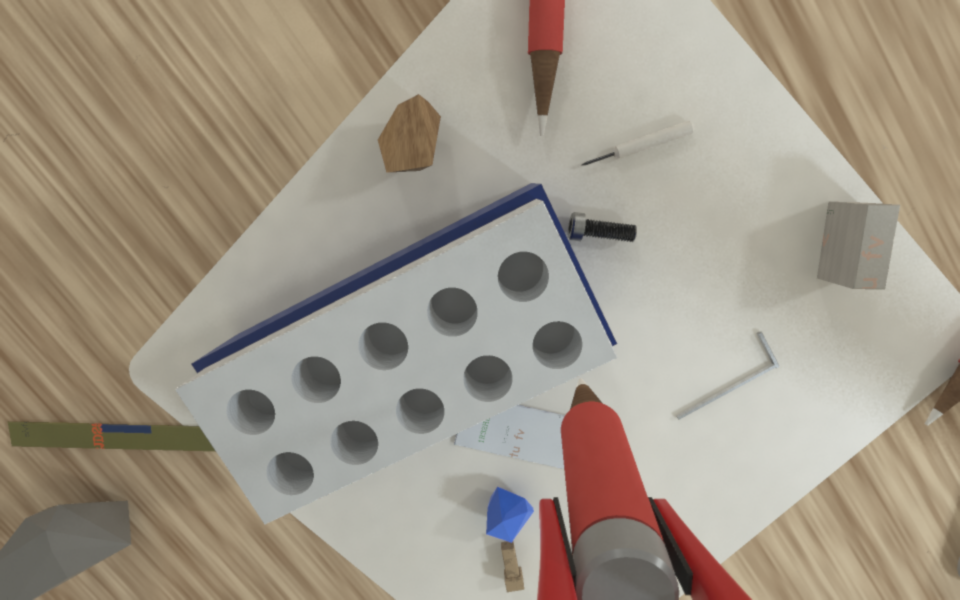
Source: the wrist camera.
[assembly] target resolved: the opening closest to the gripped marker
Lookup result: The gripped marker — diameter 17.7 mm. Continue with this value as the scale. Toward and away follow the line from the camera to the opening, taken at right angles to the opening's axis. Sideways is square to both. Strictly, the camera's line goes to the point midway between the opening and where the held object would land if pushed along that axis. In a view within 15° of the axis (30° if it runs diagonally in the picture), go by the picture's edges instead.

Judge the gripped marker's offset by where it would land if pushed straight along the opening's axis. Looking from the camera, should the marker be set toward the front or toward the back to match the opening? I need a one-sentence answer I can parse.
It should be set toward the front.

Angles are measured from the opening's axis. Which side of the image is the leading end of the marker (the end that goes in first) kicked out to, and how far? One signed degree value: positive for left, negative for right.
-5°

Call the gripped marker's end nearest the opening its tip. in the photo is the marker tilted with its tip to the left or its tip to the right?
right

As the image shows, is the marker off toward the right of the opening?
Yes

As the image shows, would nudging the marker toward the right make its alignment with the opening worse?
Yes

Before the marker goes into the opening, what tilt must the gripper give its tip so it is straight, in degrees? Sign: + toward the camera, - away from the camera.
+3°

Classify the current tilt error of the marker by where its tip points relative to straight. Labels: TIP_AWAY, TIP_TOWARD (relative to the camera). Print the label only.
TIP_AWAY
